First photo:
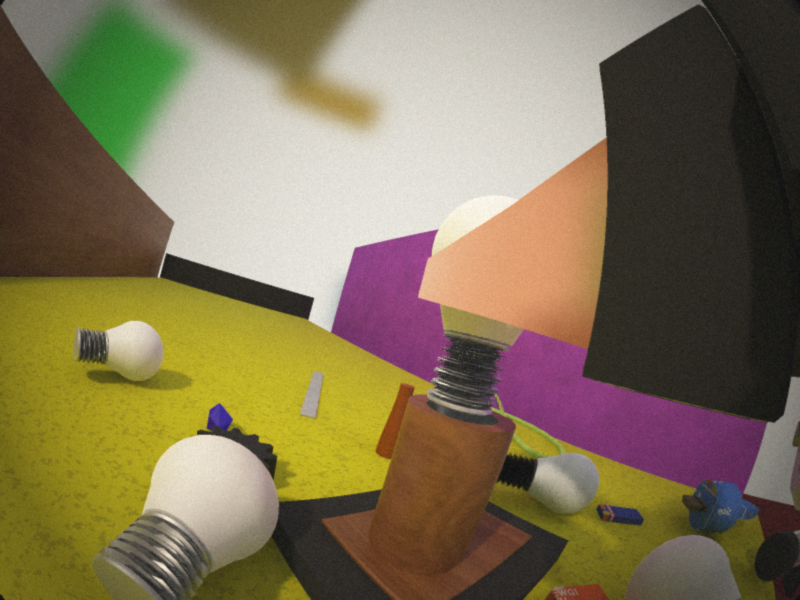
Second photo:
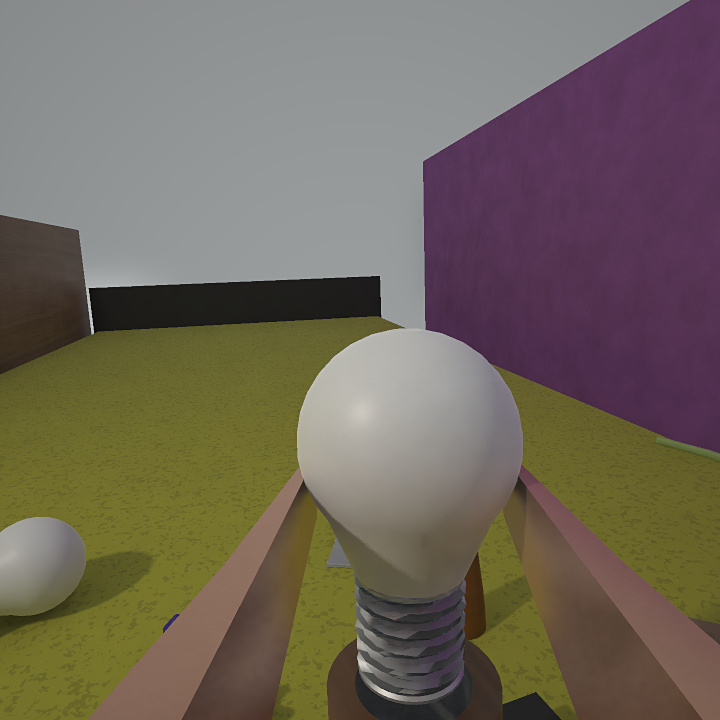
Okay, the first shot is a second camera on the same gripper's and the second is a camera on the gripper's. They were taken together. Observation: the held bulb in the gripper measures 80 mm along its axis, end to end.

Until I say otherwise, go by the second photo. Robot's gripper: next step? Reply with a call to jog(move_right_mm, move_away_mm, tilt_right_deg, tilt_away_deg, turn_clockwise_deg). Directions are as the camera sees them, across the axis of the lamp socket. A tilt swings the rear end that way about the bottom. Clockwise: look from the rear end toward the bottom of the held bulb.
jog(0.5, -2.8, 0, -1, 0)
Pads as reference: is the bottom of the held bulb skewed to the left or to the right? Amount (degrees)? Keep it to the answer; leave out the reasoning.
1° left
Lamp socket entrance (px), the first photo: (462, 411)
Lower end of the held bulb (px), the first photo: (459, 405)
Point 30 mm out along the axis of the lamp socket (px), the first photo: (485, 331)
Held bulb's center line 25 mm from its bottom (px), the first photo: (477, 340)
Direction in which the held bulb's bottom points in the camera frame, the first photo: [-0.26, 0.96, -0.10]
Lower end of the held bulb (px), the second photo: (410, 666)
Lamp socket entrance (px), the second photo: (413, 680)
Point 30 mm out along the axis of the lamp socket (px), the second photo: (410, 562)
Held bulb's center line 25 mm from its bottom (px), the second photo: (409, 569)
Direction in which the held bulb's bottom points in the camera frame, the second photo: [0.03, 0.99, 0.16]
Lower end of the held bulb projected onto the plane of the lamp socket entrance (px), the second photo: (410, 671)
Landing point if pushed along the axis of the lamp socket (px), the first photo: (458, 409)
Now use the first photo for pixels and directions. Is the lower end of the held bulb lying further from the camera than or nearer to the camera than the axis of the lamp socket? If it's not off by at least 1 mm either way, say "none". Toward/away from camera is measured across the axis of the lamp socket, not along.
Further
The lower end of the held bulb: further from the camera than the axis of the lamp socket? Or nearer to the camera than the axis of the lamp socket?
Further
